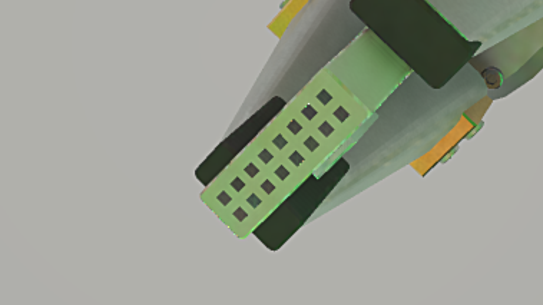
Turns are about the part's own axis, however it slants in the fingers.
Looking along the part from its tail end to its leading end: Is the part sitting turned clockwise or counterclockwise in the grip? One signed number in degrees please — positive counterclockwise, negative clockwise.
1
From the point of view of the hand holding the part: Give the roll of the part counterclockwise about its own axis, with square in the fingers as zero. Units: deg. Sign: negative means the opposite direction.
1
